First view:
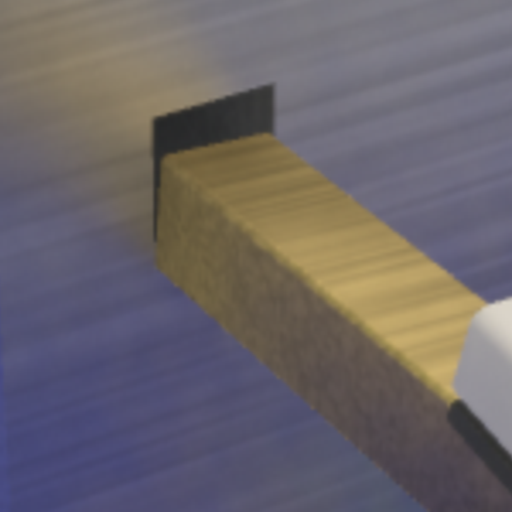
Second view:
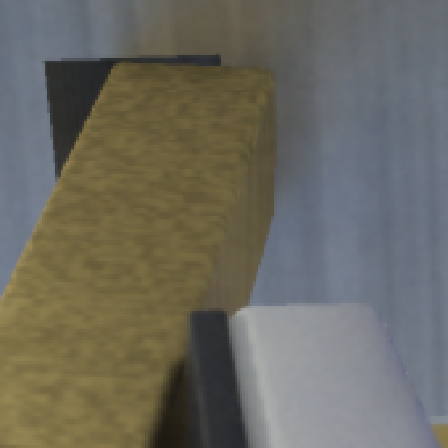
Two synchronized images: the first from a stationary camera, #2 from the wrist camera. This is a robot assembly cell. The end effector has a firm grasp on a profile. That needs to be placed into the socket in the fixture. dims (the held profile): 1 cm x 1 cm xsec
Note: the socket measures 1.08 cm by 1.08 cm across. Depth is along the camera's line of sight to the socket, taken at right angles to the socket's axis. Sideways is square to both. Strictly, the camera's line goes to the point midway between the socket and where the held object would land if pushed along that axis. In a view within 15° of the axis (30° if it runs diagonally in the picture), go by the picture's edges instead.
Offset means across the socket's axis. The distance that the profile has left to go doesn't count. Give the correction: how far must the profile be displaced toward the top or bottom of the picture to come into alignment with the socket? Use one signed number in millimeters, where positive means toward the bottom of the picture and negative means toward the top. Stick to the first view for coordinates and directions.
-2.3 mm
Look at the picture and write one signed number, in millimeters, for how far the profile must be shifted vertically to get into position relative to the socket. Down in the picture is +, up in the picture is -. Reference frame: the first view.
-2.3 mm
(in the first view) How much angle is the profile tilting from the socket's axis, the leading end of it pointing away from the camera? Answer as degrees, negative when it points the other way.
0
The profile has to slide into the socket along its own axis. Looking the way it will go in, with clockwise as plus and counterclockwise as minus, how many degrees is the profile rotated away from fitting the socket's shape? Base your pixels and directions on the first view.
+4°
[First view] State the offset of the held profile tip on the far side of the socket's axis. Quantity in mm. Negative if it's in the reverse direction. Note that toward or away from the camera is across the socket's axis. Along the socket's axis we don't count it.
+2.4
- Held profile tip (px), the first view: [214, 201]
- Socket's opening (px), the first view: [214, 162]
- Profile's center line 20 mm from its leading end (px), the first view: [357, 321]
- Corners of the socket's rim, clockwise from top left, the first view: [151, 117], [275, 82], [273, 205], [154, 242]
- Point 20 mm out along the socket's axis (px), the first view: [359, 280]
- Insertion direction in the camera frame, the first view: [-0.50, -0.49, 0.72]
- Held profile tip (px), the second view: [193, 143]
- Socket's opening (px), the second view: [139, 142]
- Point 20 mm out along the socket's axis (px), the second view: [83, 272]
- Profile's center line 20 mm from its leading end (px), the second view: [144, 274]
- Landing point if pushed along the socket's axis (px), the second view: [193, 142]
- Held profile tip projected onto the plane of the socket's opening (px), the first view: [213, 200]
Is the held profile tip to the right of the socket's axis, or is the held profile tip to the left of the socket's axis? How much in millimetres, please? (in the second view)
Right, 3.1 mm
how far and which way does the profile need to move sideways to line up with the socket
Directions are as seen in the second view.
3.1 mm left
